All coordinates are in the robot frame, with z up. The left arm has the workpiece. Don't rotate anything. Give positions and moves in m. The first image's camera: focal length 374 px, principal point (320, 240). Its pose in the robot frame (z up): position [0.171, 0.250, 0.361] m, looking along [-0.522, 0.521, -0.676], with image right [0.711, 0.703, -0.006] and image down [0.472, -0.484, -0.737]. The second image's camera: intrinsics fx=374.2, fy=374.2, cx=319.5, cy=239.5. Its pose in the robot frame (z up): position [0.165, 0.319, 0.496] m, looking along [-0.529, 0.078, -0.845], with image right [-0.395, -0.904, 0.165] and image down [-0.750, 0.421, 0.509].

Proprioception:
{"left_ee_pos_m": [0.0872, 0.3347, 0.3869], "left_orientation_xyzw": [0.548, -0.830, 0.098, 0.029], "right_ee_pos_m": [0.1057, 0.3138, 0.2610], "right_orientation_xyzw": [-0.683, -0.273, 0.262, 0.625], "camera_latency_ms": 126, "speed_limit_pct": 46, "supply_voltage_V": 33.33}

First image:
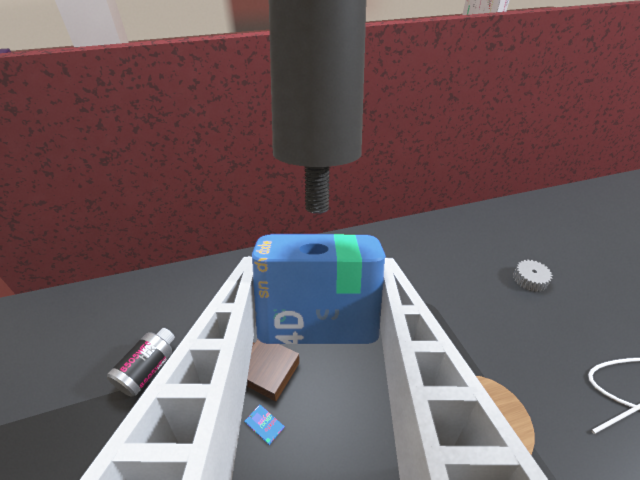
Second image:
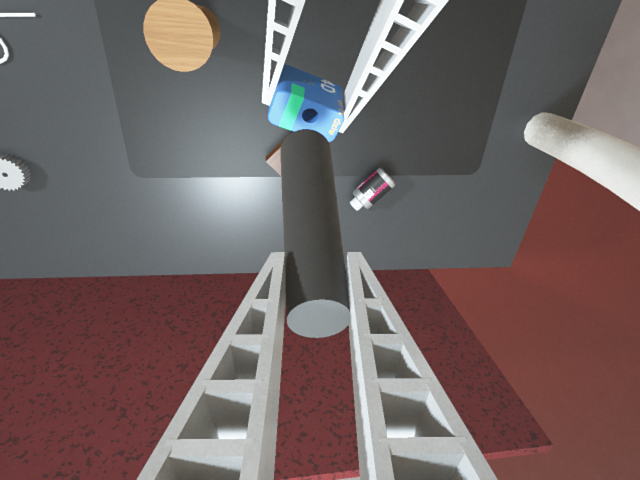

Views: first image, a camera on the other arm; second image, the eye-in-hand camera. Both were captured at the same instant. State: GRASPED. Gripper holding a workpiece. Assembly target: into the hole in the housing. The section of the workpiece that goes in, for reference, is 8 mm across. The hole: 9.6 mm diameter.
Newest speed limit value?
46%
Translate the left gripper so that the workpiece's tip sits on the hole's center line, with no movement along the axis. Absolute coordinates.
[0.0907, 0.3300, 0.3892]
